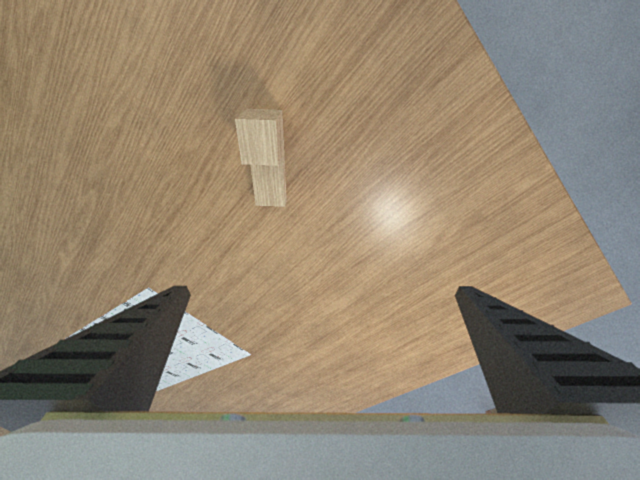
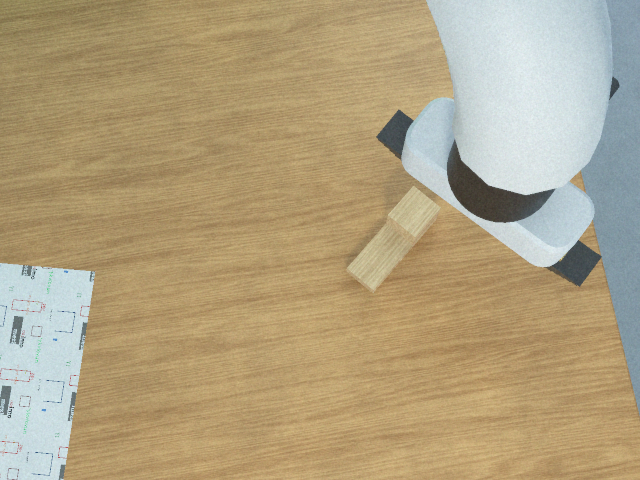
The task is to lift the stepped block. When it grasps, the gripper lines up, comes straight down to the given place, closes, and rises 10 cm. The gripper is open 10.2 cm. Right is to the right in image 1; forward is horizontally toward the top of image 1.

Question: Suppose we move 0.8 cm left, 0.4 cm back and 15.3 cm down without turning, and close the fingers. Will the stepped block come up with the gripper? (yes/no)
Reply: no

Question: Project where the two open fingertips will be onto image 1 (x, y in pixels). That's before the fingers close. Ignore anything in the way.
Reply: (254, 159) and (372, 159)

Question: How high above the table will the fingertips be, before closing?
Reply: 2.6 cm

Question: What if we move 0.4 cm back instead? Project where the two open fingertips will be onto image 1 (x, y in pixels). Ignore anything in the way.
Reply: (191, 297) and (453, 297)

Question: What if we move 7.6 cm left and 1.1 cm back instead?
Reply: (12, 307) and (260, 308)

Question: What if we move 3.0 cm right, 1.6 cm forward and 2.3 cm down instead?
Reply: (272, 223) and (519, 223)

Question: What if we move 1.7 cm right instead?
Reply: (232, 290) and (501, 291)
